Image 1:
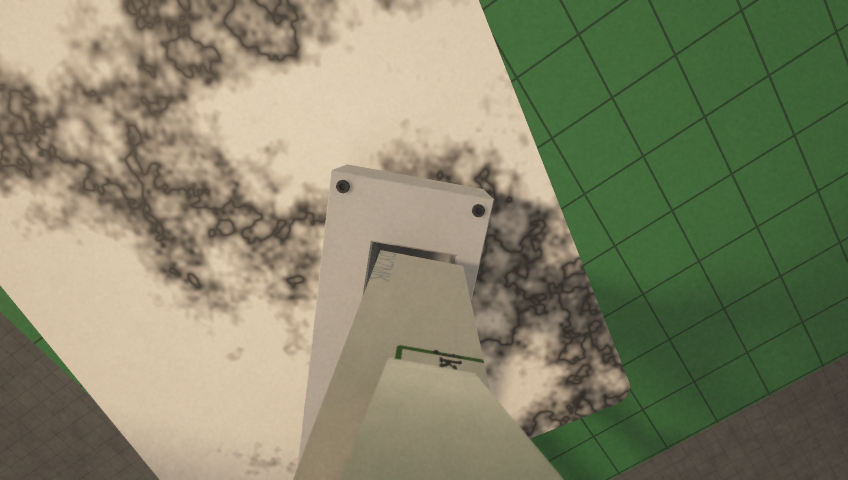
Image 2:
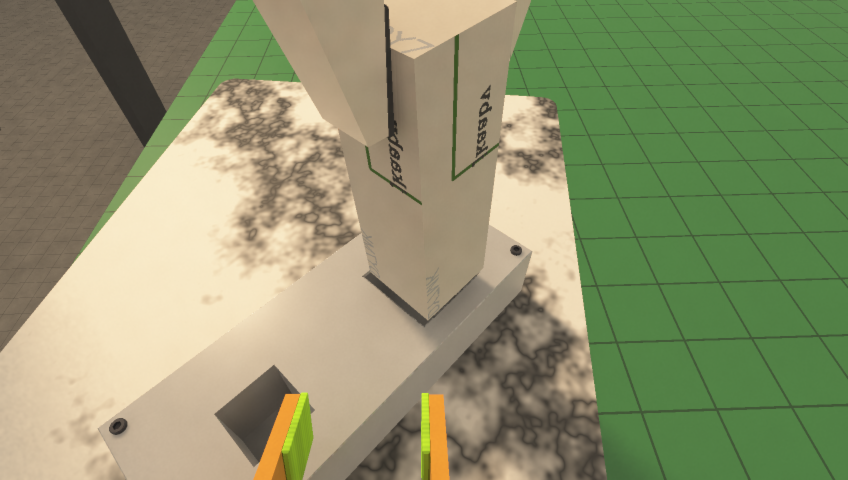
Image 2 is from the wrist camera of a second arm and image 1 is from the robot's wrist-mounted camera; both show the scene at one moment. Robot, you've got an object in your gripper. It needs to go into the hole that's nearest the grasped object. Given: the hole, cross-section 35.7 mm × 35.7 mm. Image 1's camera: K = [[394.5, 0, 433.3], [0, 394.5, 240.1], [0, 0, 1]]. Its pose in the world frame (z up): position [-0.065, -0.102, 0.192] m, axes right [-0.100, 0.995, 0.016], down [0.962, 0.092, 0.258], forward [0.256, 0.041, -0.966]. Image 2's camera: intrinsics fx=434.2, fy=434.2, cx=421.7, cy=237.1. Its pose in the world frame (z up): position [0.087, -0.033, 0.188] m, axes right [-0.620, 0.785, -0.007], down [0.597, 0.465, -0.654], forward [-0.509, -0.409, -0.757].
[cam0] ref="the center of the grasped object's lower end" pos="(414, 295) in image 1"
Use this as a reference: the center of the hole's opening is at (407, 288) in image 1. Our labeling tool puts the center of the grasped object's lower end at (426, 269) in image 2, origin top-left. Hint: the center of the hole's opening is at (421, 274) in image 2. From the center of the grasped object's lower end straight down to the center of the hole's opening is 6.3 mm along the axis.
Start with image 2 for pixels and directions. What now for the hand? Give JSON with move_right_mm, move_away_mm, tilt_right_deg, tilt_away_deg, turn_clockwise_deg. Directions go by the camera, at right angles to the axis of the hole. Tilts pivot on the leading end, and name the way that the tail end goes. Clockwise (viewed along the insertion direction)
{"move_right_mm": -2.2, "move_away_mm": 2.3, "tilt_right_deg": 2, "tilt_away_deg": 2, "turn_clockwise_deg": -1}
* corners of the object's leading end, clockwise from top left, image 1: (380, 250), (463, 265), (445, 338), (367, 324)
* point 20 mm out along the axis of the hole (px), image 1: (405, 308)
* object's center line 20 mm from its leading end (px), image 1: (412, 319)
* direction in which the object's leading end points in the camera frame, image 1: [-0.01, -0.30, 0.95]
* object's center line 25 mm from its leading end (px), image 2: (424, 232)
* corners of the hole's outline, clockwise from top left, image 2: (364, 276), (419, 231), (478, 272), (423, 325)
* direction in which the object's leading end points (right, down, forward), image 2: [0.04, 0.63, 0.78]
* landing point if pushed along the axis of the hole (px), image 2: (426, 278)
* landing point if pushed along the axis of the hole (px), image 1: (414, 289)
